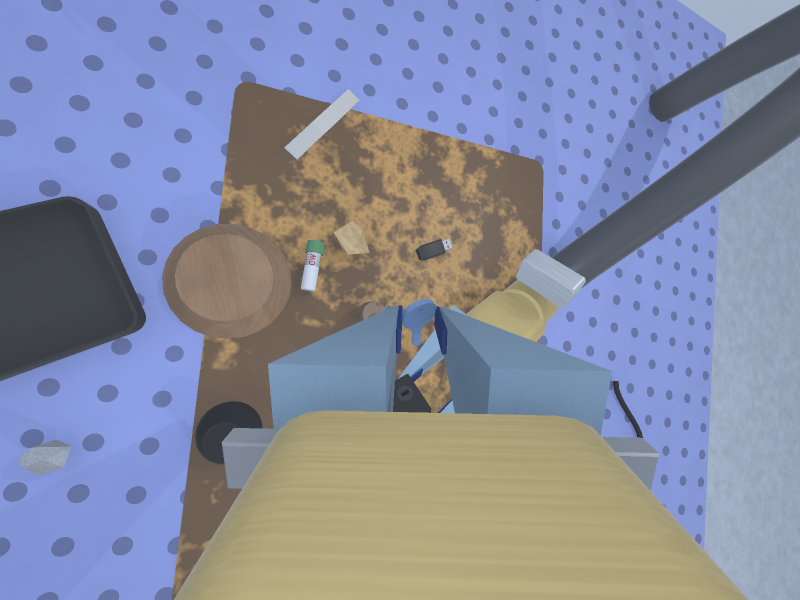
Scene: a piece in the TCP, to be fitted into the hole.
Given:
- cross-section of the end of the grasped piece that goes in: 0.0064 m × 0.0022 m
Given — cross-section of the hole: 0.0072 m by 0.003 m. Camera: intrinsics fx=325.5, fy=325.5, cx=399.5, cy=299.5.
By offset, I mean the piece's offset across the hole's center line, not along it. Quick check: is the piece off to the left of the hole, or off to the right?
It's off to the right.
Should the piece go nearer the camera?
Yes
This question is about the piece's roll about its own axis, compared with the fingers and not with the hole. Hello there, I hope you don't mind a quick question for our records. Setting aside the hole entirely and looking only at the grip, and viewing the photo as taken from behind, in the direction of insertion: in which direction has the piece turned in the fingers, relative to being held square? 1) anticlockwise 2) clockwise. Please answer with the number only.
1
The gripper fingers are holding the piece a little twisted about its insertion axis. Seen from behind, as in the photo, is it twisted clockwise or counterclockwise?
Counterclockwise
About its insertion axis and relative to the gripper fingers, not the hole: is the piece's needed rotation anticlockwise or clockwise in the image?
clockwise
